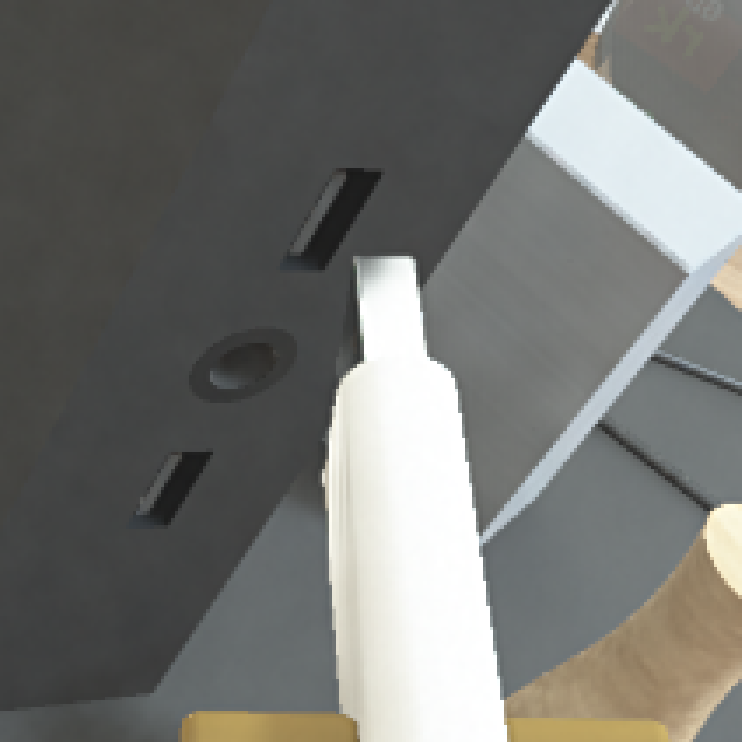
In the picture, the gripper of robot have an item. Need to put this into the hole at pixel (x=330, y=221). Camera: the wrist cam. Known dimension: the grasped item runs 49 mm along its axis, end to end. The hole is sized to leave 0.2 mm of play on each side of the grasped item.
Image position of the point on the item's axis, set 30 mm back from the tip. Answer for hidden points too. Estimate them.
(409, 640)
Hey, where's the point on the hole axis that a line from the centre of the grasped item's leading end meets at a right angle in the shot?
(400, 357)
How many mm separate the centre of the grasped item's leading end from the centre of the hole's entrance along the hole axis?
15.3 mm
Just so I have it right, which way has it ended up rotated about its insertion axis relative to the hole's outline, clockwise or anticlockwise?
Anticlockwise
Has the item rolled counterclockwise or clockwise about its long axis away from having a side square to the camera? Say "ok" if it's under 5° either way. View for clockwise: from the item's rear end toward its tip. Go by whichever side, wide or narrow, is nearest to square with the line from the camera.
Clockwise
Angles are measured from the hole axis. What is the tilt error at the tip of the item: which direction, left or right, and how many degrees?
Right, 15.0°
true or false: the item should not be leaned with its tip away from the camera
true
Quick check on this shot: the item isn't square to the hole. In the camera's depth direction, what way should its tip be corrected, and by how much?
Toward the camera, 13.1°
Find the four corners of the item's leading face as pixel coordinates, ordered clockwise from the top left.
(354, 253), (414, 255), (393, 365), (336, 363)
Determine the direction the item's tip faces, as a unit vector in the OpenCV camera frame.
[-0.02, -0.70, 0.71]
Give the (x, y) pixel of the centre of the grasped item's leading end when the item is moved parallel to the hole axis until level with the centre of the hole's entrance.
(302, 172)
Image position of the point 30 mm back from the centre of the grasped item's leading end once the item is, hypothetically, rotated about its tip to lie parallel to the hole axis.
(547, 644)
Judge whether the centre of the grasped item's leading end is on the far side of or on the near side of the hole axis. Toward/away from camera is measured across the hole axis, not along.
Near side
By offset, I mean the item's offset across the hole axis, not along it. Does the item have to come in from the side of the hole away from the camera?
No
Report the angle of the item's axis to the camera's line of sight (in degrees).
45.6°
